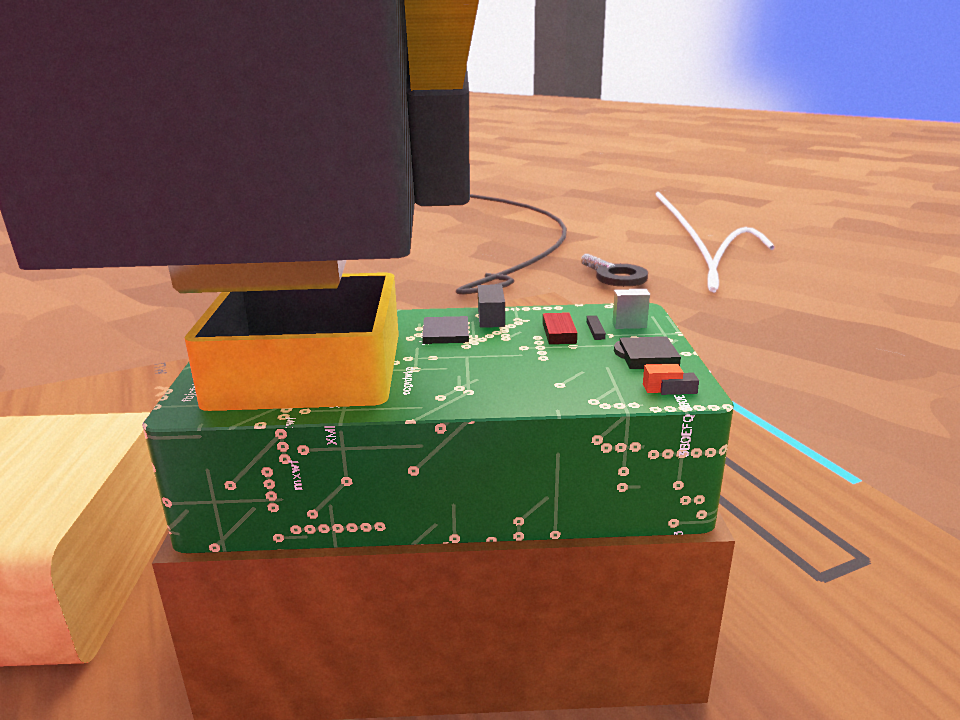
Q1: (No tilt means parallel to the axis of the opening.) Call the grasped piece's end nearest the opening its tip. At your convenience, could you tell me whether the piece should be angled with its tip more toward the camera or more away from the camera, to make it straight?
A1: Toward
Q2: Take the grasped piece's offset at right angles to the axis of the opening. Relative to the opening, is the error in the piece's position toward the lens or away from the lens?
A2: Away from the lens
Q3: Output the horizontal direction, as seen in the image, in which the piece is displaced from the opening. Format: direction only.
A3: left
